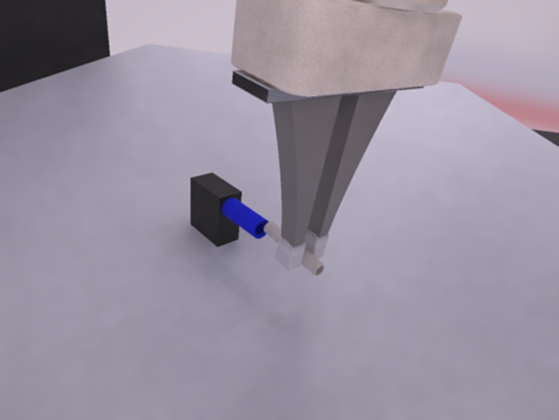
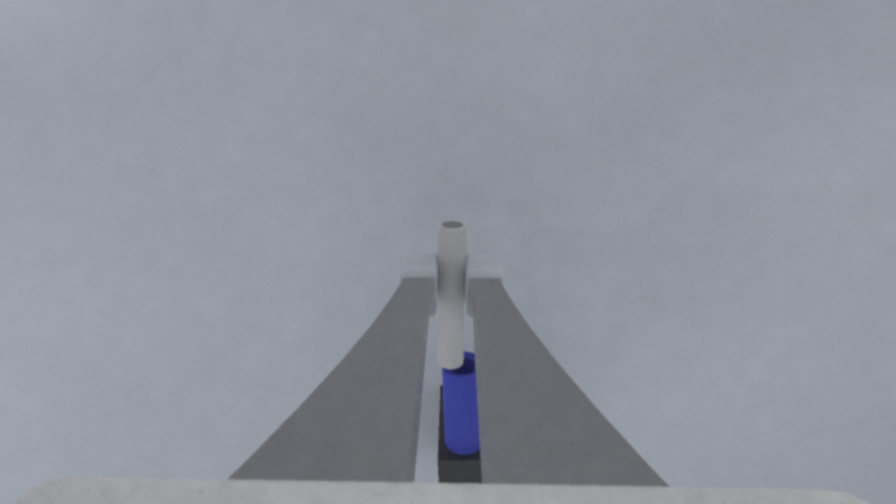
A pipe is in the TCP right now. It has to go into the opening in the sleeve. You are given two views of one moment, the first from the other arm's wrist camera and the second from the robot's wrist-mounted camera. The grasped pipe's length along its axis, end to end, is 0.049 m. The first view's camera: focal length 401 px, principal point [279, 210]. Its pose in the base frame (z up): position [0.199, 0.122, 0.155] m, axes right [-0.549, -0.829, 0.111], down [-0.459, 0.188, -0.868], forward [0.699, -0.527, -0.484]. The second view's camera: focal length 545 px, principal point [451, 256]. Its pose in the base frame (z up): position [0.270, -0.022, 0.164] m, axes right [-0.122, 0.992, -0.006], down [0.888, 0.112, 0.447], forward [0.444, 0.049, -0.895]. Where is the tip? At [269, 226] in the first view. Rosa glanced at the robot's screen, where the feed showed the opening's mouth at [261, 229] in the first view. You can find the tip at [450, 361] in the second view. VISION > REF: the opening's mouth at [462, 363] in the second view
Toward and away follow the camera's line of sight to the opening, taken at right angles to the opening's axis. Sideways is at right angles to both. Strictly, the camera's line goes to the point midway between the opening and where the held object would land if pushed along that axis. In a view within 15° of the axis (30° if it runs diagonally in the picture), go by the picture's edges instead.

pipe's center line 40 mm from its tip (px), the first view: [309, 261]
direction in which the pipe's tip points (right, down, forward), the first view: [-0.63, -0.50, 0.60]
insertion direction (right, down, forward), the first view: [-0.67, -0.43, 0.61]
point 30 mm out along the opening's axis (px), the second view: [460, 287]
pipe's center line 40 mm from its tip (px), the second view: [452, 251]
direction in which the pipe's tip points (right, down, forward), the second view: [-0.01, 0.92, 0.38]
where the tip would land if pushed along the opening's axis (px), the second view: [450, 367]
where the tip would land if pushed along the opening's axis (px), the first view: [266, 225]
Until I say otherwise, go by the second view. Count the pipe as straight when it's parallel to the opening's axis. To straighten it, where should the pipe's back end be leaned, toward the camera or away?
It should be leaned toward the camera.
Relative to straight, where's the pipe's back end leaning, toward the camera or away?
It's leaning away from the camera.
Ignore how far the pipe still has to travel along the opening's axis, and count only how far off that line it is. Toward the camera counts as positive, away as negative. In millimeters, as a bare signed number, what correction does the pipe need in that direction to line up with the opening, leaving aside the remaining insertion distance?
-1.8
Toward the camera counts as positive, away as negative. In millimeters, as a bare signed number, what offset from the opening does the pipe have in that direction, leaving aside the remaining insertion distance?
1.8
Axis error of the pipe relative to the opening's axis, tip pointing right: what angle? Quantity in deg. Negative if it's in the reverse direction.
-2
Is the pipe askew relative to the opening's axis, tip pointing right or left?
left
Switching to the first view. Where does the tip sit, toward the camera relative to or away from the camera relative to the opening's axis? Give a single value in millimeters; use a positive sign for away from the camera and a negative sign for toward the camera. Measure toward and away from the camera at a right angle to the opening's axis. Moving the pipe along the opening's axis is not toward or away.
1.8
